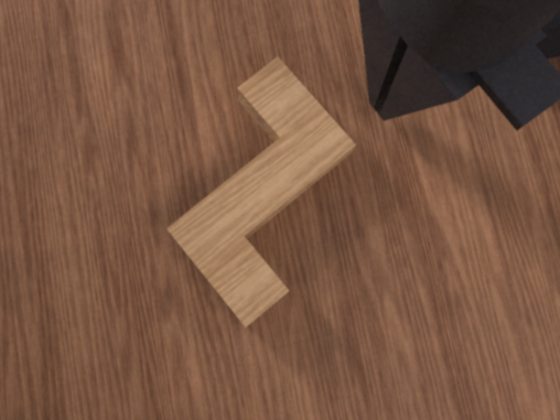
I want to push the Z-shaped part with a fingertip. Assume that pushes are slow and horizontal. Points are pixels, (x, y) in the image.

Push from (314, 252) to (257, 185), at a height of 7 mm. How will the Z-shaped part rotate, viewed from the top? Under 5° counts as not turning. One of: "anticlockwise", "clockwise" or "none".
none
